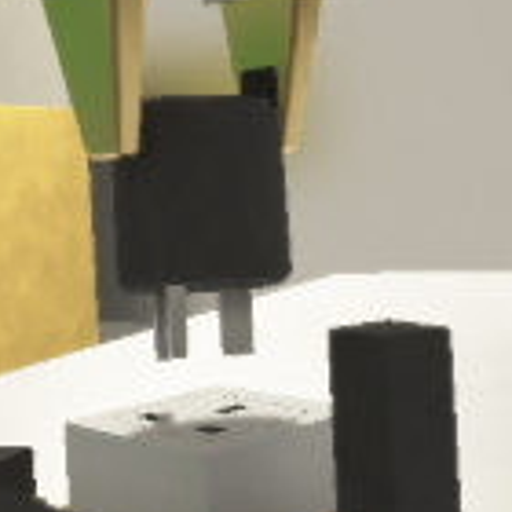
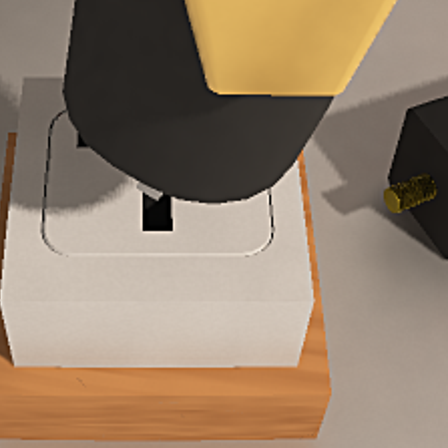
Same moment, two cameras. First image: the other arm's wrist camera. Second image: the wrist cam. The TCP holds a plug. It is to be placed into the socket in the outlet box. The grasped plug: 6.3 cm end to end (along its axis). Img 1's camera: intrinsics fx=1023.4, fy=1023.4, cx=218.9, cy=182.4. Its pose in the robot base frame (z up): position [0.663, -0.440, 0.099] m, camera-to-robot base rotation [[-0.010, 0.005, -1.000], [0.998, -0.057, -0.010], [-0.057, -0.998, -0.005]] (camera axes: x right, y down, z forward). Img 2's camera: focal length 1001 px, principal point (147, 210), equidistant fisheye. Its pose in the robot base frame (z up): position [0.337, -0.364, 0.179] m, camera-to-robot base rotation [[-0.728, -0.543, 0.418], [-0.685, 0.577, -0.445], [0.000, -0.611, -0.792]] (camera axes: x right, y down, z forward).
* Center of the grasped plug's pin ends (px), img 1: (208, 357)
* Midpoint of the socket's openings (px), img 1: (209, 415)
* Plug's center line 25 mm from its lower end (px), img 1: (202, 258)
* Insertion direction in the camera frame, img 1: [0.06, 1.00, 0.00]
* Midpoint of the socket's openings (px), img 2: (157, 176)
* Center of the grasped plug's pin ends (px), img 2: (181, 147)
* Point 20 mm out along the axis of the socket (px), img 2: (158, 98)
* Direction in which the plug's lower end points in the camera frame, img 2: [-0.15, 0.50, 0.86]
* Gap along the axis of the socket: 12.9 mm
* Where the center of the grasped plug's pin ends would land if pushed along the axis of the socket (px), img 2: (179, 196)
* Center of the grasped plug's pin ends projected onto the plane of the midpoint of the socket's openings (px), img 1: (211, 409)

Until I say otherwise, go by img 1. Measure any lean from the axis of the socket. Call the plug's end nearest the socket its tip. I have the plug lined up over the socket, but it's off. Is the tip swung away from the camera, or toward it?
Toward the camera.

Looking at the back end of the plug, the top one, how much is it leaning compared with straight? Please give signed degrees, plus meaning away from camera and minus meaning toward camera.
+11°

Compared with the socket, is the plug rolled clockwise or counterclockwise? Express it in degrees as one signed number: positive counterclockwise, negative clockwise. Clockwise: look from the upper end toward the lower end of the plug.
-30

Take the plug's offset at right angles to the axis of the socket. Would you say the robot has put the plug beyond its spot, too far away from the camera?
Yes

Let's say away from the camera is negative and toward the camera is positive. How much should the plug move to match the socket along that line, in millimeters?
+5.9 mm
